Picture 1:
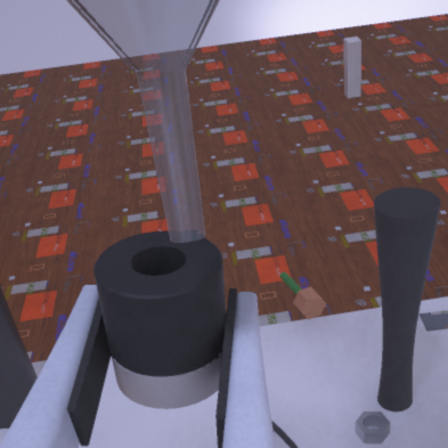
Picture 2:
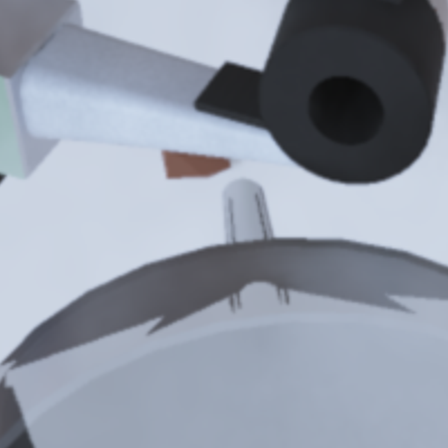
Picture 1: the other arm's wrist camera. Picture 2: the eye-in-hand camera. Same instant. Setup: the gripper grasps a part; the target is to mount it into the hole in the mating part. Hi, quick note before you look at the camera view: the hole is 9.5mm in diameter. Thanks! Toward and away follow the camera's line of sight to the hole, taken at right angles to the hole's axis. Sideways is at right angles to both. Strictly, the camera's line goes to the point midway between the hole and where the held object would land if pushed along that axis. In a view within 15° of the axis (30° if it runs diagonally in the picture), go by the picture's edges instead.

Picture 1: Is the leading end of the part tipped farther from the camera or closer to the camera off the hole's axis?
closer
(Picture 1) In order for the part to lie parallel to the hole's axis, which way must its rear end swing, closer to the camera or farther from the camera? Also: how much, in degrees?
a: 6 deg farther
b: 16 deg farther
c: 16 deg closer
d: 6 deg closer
c
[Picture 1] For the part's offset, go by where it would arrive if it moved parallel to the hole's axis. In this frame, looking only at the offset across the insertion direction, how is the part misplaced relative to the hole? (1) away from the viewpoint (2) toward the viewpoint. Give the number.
2
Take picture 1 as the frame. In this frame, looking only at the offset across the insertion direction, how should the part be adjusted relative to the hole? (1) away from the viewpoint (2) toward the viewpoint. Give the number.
1
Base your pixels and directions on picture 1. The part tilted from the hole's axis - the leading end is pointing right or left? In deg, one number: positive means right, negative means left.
3
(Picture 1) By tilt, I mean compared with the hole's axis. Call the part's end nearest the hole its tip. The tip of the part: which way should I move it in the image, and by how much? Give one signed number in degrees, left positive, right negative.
3°
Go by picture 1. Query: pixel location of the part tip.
(188, 238)
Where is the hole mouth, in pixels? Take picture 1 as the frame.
(158, 260)
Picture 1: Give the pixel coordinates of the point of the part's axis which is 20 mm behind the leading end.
(164, 91)
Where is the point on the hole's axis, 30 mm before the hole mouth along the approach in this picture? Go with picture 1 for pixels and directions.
(133, 76)
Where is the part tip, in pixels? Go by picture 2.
(243, 197)
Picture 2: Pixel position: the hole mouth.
(345, 111)
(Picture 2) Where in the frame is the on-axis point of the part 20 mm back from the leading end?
(257, 288)
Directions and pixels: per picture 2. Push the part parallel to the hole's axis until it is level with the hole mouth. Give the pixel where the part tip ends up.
(259, 149)
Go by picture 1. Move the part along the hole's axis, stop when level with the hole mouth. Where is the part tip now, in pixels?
(193, 297)
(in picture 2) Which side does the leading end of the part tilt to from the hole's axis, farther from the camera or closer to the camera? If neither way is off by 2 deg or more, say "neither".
farther
